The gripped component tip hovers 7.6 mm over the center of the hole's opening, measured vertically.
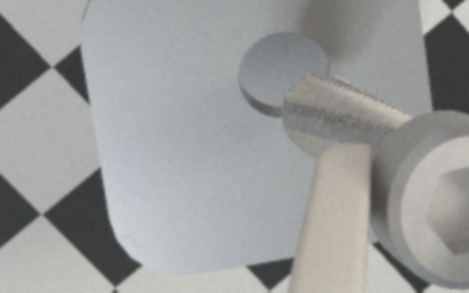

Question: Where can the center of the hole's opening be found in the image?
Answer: [284, 75]
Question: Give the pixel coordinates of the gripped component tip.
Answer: [318, 112]
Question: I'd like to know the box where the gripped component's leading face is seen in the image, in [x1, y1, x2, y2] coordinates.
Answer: [281, 73, 356, 150]
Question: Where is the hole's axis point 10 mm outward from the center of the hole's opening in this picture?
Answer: [290, 113]
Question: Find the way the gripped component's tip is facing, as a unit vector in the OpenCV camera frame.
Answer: [-0.32, 0.03, 0.95]
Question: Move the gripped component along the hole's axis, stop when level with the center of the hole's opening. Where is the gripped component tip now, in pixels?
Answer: [312, 82]
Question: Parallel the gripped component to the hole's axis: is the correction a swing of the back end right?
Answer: No
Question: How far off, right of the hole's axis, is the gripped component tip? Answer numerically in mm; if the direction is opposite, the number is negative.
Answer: 3
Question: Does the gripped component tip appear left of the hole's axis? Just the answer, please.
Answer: No
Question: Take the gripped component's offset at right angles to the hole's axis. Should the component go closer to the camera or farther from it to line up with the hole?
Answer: Closer
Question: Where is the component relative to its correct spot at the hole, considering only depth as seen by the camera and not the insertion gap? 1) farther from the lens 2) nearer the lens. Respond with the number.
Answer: 1
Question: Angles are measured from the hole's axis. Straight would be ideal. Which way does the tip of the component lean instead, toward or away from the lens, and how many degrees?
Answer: Away from the lens, 12°
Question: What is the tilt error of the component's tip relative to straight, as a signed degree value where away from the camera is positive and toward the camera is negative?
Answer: +12°
